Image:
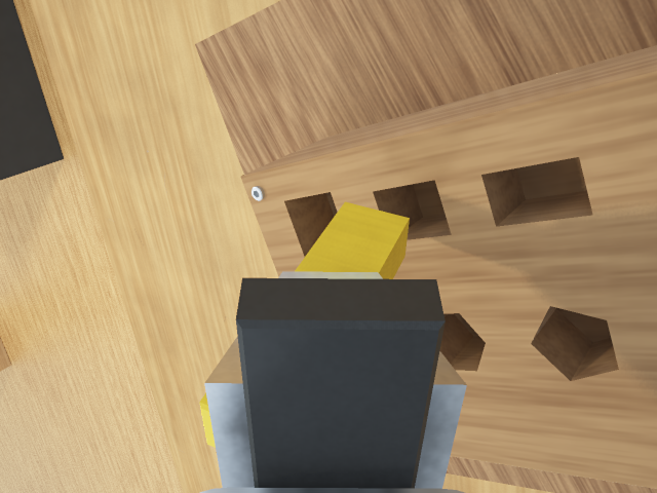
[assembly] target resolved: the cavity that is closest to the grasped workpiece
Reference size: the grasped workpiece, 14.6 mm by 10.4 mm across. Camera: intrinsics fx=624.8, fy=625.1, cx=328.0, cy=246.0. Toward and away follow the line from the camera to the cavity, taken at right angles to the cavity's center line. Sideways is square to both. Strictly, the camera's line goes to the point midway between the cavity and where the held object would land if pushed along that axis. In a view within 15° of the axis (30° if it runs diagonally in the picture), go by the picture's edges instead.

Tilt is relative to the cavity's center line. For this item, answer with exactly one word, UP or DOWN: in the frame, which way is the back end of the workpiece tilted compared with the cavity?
DOWN
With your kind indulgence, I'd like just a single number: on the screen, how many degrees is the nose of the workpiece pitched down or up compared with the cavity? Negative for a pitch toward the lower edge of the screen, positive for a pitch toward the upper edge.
+15°
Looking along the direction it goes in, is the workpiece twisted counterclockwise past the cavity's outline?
No.
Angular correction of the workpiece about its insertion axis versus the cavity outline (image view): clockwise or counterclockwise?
counterclockwise
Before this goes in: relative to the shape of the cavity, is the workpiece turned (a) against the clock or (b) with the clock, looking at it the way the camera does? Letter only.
b
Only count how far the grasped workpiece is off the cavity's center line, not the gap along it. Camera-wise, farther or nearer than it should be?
Farther
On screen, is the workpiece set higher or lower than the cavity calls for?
higher
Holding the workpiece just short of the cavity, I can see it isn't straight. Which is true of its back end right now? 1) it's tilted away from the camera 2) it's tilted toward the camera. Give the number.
2
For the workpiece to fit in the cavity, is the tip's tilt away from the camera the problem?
Yes
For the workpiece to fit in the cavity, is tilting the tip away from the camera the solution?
No
